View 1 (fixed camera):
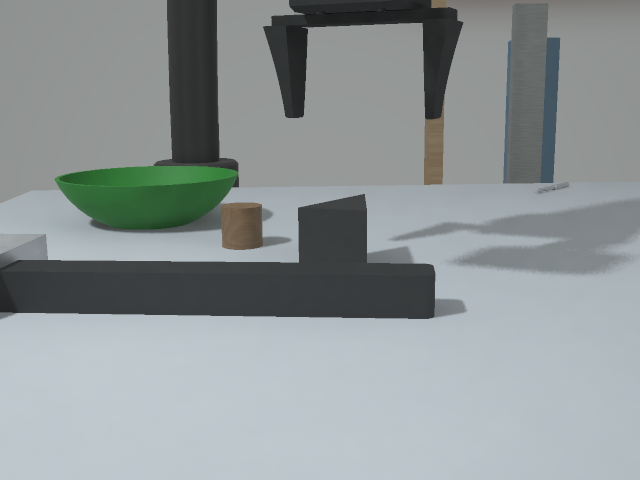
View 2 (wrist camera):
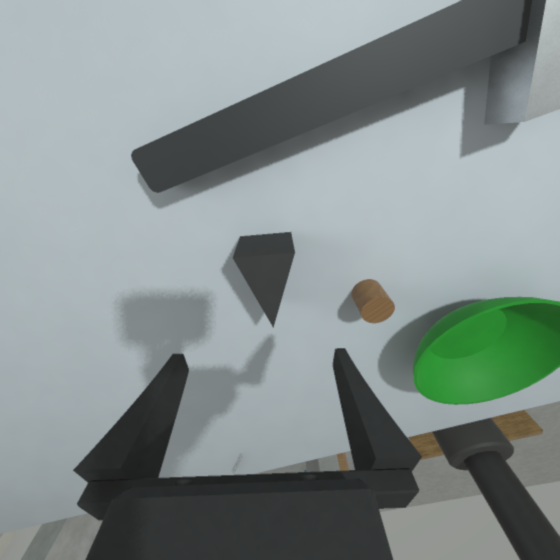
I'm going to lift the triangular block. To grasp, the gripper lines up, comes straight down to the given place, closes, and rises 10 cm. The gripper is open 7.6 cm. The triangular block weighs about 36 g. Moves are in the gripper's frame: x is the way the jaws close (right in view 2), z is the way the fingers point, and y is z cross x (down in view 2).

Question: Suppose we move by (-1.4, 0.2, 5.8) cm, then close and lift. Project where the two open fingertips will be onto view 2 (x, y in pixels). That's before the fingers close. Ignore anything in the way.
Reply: (193, 297) and (297, 294)

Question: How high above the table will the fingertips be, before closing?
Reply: 2.2 cm

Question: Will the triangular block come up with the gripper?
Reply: Yes.
